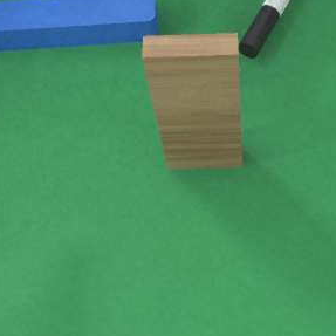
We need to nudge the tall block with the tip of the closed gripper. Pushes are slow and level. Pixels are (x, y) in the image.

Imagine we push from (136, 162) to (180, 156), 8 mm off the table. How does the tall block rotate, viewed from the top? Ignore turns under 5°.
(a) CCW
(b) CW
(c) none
c

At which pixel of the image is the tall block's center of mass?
(198, 109)

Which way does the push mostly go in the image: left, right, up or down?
right
